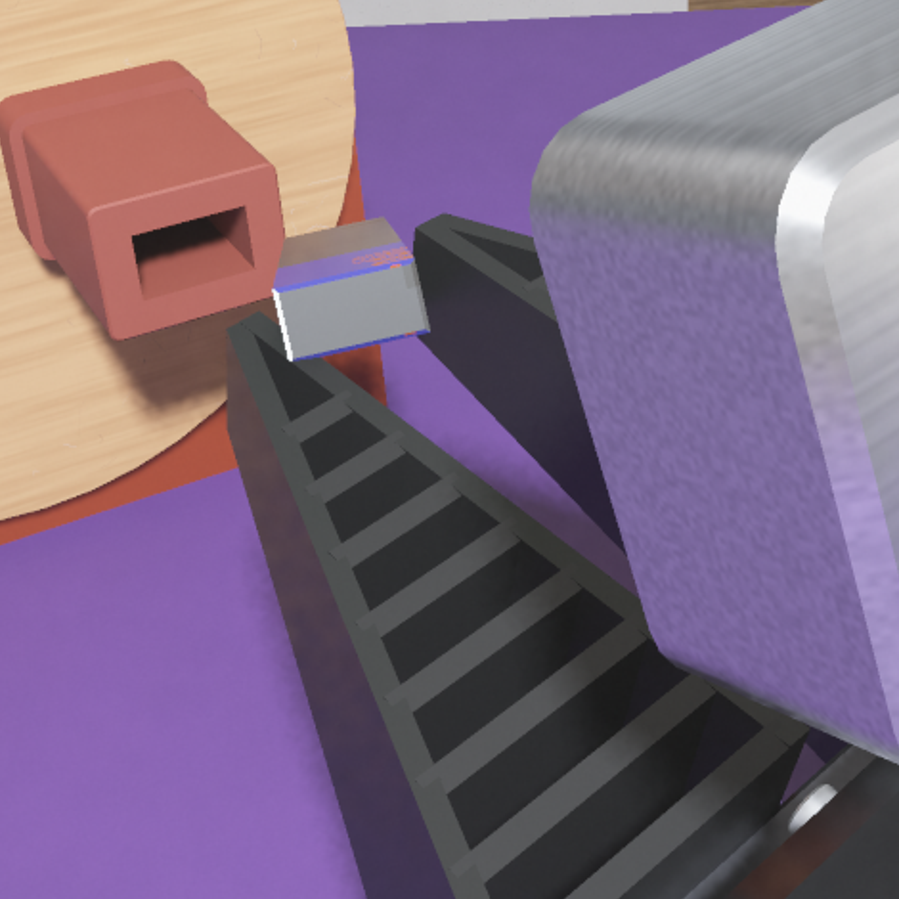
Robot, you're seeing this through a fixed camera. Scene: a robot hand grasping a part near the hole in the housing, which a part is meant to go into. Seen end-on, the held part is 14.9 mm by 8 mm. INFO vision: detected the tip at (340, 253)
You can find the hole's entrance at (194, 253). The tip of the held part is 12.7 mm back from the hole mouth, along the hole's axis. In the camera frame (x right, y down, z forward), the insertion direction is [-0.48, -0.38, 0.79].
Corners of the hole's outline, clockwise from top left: (131, 235), (245, 205), (255, 269), (143, 301)
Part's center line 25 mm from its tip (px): (342, 266)
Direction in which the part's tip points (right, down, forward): [-0.13, -0.09, 0.99]
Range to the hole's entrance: 27.9 cm
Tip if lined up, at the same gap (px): (223, 285)
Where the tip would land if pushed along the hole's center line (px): (308, 222)
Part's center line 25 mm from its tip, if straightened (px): (410, 319)
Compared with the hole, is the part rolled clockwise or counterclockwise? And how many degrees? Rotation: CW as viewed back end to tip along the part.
1° counterclockwise
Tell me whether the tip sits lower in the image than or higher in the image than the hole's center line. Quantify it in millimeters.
1 mm higher
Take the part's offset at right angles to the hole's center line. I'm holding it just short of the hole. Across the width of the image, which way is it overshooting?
To the right.
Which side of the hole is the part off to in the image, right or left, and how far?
Right, 18 mm
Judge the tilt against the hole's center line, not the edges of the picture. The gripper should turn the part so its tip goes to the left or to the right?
So the tip goes to the left.
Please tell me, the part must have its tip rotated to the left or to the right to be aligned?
To the left.
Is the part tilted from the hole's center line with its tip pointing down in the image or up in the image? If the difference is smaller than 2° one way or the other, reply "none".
Down
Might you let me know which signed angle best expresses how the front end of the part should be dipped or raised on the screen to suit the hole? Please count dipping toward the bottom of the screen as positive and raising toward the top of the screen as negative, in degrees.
-20°
